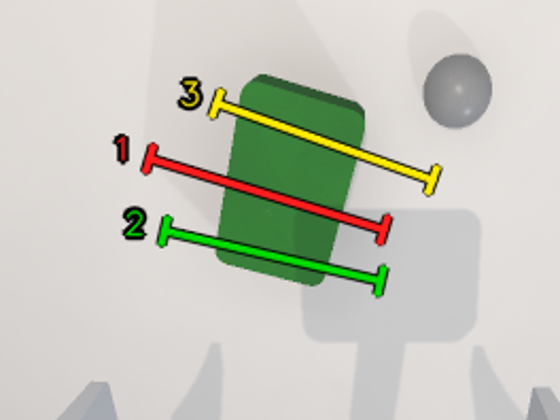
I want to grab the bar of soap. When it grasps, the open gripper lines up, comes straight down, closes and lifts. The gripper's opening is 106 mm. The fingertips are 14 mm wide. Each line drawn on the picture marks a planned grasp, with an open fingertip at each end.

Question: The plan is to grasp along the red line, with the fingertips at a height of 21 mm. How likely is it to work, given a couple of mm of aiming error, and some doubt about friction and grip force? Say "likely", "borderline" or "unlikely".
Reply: likely
